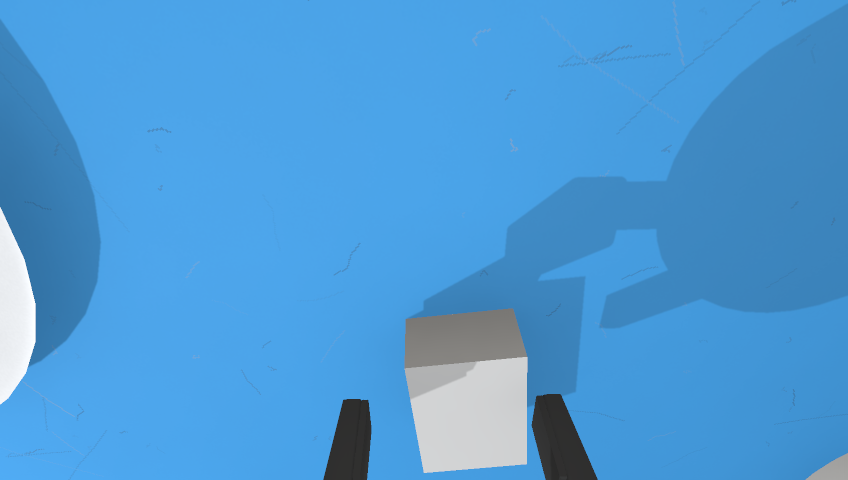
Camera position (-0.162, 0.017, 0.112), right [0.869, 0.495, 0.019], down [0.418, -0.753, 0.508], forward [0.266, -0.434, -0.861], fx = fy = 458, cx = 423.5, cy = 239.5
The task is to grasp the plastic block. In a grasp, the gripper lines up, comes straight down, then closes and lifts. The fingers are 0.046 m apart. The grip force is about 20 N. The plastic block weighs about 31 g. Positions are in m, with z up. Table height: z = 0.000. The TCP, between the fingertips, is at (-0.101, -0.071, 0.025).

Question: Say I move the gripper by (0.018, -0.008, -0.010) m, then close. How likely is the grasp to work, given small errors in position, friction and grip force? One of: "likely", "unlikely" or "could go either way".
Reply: could go either way

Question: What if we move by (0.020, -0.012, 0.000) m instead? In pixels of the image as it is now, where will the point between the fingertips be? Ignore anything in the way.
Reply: (486, 456)
